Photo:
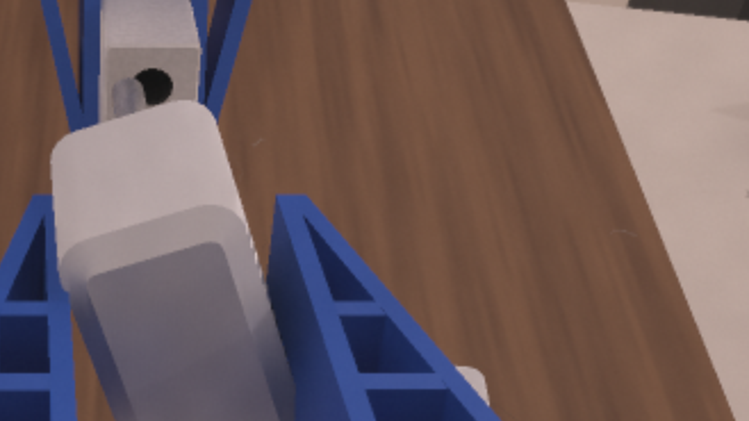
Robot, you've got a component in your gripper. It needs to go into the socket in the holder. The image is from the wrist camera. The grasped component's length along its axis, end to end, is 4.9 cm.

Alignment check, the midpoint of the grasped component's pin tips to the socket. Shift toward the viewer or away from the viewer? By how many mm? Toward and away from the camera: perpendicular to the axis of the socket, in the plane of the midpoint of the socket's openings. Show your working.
Tip at (147, 149), socket at (148, 146)
Gap along the axis ≈ 4.2 mm
Pushed straight in, it lands at (144, 134)
Its miss has a component of 12.9 px toward the viewer
Scale that way ≈ 6.12 px/mm
Offset = 12.9 / 6.12 = 2.1 mm
Answer: Away, 2.1 mm
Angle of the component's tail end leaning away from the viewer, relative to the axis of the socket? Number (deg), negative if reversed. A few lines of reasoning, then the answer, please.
If it were straight, the component would be seen about 31° from end-on
It's seen about 29° from end-on
Its tail end leans 31 - 29 = 2° toward the viewer, so its tip points away from the viewer
Answer: -2
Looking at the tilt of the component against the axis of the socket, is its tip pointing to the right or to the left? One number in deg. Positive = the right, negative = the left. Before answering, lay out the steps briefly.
Tip at (147, 149)
30 mm back along its center line: (169, 268)
If it were straight, that would be at (165, 277)
The difference has a component of 5.9 px to the right
At about 8.33 px/mm, that's 5.9 / 8.33 = 0.7 mm
Its tail end leans asin(0.7 / 30) = 1° that way, so its tip points to the left
Answer: -1
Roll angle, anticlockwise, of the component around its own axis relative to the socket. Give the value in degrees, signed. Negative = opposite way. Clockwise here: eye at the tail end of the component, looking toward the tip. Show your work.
Across its tip, its midline runs from (132, 153) to (161, 145)
Matched to the socket, that would run from (131, 149) to (162, 149)
So it's rolled about 19° anticlockwise
Answer: 19
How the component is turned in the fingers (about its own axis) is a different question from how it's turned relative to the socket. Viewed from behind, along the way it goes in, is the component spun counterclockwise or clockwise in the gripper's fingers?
counterclockwise
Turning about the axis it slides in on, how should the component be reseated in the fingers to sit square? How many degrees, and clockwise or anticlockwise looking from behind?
19 degrees clockwise
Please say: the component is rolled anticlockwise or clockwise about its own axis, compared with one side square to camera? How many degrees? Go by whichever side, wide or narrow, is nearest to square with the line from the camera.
Anticlockwise, 7°
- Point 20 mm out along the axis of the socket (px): (159, 226)
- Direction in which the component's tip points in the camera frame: [-0.02, -0.49, 0.87]
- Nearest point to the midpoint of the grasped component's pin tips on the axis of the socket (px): (150, 162)
